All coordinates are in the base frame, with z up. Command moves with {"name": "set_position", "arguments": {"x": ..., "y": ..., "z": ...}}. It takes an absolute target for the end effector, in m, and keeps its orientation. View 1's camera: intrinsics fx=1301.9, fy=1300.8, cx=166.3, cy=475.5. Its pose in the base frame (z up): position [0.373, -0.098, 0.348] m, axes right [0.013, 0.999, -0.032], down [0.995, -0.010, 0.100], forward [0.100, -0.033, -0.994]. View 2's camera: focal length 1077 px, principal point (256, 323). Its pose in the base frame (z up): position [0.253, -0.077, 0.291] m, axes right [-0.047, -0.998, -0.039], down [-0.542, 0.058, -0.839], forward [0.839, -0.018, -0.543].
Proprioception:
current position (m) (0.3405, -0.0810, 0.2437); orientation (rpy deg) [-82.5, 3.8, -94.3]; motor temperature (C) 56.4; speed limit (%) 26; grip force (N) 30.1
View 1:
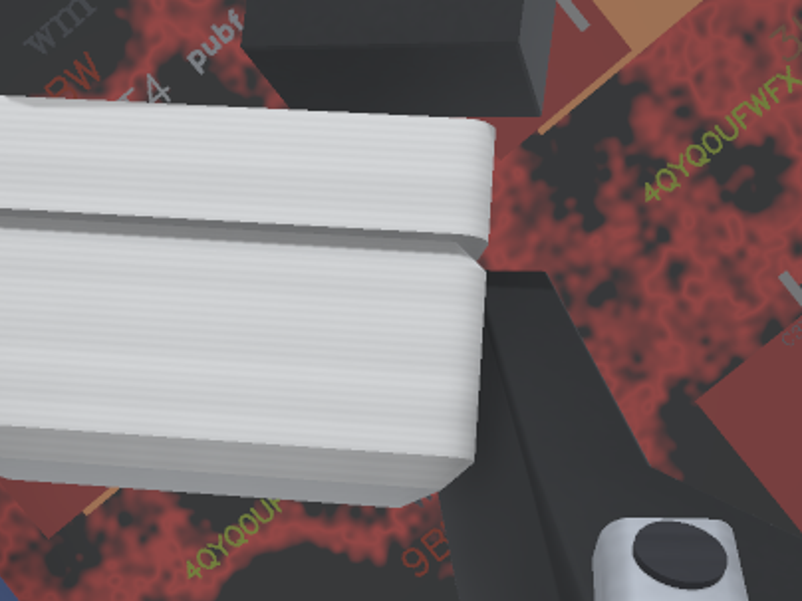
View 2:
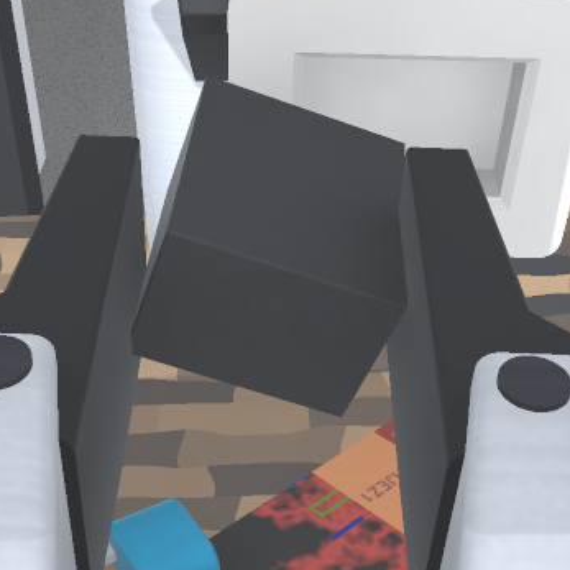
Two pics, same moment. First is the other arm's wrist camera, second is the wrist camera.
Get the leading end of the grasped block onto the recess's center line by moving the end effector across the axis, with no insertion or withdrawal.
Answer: {"name": "set_position", "arguments": {"x": 0.3396, "y": -0.0941, "z": 0.2421}}
